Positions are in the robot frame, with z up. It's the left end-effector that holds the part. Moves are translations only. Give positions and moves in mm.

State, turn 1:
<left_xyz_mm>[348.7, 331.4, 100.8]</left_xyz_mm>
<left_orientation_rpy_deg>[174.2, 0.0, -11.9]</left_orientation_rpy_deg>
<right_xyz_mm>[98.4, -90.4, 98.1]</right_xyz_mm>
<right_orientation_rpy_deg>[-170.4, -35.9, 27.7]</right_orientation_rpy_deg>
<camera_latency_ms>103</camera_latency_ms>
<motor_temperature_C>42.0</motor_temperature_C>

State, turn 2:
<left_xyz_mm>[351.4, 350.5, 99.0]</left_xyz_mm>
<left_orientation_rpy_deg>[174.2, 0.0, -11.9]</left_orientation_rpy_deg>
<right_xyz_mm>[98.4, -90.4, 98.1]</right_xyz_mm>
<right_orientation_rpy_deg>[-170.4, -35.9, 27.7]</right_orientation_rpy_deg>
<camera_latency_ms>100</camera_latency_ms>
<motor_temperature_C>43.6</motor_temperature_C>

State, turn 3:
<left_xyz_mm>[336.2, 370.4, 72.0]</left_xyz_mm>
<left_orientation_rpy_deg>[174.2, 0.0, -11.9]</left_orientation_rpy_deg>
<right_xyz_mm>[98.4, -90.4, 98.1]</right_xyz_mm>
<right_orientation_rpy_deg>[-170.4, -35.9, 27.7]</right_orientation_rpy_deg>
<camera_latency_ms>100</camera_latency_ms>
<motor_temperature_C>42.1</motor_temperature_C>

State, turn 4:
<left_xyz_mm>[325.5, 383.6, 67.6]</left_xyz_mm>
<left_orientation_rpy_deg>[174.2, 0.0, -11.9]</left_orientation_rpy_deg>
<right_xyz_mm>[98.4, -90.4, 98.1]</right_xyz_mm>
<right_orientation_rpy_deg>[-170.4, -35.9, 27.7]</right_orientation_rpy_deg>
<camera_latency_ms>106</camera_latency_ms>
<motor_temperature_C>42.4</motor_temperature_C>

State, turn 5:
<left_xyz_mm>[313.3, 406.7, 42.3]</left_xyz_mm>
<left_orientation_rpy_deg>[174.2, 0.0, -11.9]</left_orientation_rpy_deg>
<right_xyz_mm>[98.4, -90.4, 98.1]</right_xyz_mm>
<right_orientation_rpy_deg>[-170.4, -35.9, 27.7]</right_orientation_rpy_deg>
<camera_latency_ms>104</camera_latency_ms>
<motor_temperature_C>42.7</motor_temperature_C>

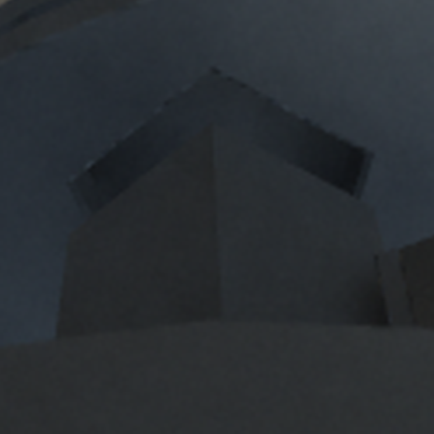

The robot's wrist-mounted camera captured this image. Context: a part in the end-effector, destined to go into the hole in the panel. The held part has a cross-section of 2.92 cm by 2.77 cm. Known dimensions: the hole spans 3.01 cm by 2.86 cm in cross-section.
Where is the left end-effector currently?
[313.3, 406.7, 42.3]

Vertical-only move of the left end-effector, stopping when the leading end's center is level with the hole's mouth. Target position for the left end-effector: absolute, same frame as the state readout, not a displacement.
[313.3, 406.7, 32.6]

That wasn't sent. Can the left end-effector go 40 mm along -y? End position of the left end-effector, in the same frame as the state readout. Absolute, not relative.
[313.3, 366.7, 42.3]
